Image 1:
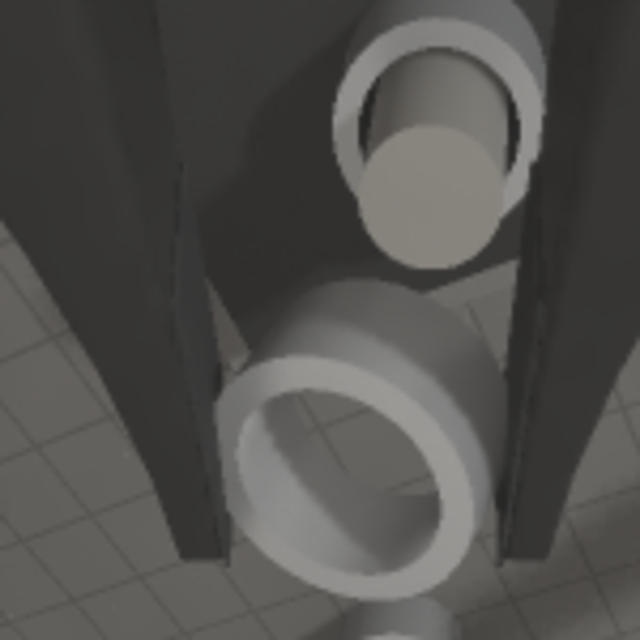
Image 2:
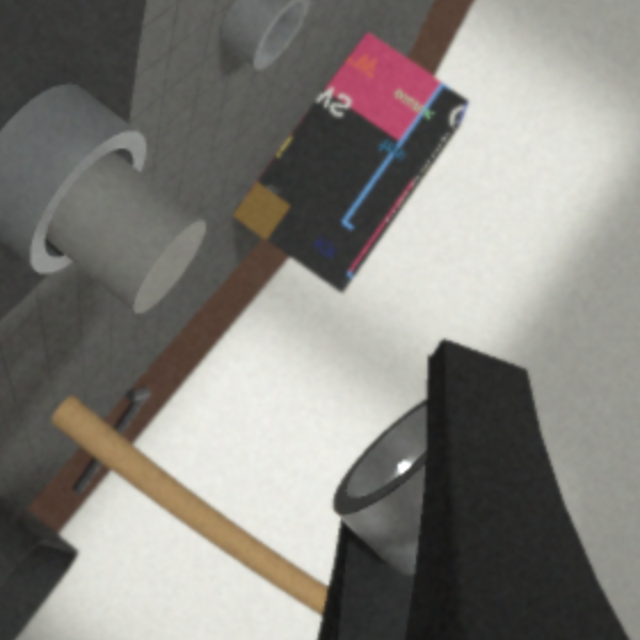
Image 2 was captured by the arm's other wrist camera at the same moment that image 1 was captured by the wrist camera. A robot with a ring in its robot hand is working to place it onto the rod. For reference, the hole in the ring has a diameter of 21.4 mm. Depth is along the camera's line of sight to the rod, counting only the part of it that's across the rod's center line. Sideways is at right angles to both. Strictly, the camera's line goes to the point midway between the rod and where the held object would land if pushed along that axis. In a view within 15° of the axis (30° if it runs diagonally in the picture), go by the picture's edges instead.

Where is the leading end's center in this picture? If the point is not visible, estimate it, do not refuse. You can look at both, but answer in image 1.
(387, 407)

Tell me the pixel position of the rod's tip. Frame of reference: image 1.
(430, 200)

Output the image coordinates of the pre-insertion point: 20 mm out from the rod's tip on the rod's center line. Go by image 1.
(420, 288)

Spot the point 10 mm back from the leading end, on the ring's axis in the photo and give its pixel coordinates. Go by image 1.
(352, 464)

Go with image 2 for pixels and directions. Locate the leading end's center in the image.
(399, 447)

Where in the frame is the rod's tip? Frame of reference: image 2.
(170, 267)

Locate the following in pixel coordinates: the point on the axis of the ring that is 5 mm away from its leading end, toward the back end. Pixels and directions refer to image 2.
(420, 469)

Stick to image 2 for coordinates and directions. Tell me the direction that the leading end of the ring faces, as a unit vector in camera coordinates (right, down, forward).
[-0.65, -0.76, -0.03]

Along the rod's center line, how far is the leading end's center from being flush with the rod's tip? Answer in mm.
44.4 mm

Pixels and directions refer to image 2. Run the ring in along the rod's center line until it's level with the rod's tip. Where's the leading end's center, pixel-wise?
(163, 278)

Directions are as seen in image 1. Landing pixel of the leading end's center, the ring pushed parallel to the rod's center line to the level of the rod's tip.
(416, 192)

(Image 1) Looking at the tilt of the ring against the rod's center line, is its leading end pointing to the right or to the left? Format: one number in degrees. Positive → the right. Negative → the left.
+16.0

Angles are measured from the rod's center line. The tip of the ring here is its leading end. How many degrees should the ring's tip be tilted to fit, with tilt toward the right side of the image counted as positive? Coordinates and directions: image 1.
-16.0°

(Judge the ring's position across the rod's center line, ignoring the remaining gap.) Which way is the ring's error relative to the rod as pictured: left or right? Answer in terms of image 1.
Left

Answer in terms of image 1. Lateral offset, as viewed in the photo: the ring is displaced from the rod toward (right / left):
Left

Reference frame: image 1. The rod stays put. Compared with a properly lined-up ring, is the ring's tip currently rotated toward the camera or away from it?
The tip is rotated 2.1° toward the camera.

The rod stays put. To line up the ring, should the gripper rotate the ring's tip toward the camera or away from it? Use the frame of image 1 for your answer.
Rotate the tip 2.1° away from the camera.

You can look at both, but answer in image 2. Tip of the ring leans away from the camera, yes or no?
No

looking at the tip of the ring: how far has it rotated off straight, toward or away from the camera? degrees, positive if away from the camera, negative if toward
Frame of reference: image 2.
-10.7°
